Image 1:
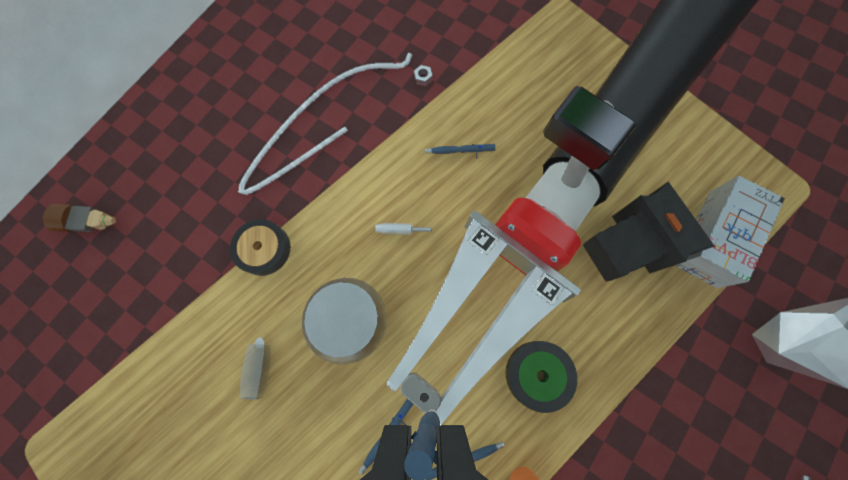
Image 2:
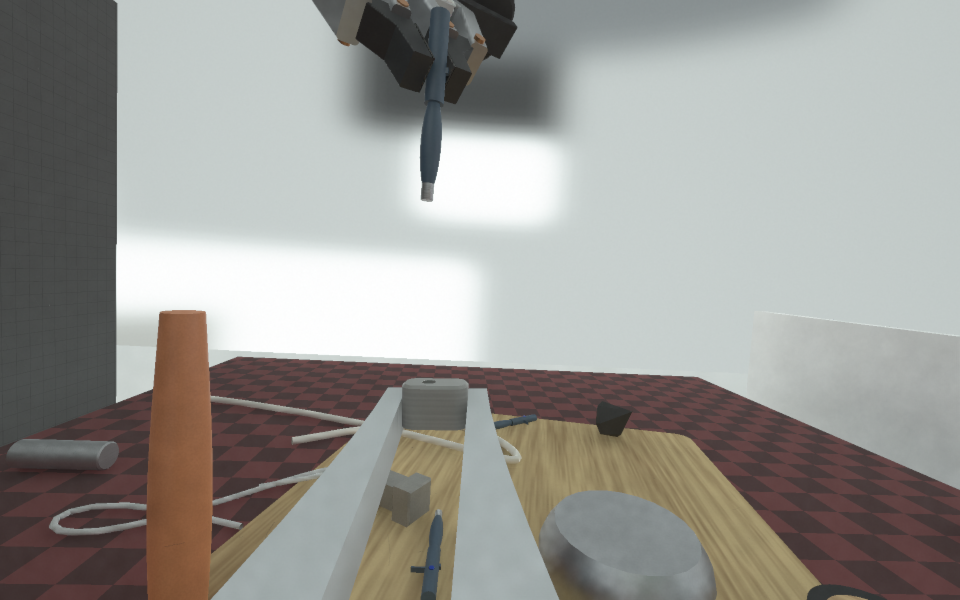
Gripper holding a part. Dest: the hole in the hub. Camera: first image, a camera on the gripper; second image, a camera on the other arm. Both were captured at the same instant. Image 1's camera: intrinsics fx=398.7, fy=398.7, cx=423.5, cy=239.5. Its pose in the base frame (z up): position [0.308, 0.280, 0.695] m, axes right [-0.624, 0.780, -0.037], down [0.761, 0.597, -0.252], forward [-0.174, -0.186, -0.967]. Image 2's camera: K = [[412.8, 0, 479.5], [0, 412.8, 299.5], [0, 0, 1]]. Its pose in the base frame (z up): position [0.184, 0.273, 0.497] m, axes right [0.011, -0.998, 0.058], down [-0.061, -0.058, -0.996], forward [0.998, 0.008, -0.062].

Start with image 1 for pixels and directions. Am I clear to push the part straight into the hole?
No. Swing the part's back end 4° right, pivoting on its tip. Shift the part 3 mm left and 3 mm toward the bottom of the picture. Then push it straight in.

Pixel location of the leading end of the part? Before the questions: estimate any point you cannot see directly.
(432, 414)

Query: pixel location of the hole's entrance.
(424, 397)

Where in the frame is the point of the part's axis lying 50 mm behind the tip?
(422, 448)

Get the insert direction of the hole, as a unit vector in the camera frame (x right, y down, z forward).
[0.00, 0.22, 0.97]

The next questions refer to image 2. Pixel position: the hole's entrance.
(429, 381)

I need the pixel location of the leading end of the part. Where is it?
(426, 200)

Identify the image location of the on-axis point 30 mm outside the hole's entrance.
(429, 301)

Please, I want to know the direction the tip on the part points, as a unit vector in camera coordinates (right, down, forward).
[-0.08, 1.00, 0.03]

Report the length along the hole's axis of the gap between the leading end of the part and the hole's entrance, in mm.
66 mm

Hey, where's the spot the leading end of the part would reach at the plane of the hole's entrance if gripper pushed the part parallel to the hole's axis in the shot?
(426, 385)

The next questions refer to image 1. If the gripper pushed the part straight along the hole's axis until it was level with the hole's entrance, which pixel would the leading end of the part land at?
(430, 391)

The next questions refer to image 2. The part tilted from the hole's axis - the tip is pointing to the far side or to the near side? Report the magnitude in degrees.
near side, 2°

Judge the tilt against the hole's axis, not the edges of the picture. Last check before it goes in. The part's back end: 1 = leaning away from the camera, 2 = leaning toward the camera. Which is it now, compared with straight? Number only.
1

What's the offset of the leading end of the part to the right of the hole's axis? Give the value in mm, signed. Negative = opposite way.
-1

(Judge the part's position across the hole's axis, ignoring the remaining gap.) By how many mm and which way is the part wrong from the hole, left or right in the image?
1 mm left
